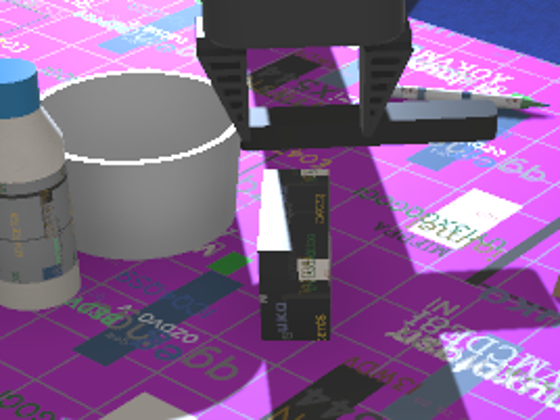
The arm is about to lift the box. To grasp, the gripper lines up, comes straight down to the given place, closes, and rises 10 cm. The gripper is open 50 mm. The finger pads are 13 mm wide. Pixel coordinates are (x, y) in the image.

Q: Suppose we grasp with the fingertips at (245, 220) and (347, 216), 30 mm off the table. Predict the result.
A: It's held firmly, and lifts cleanly.
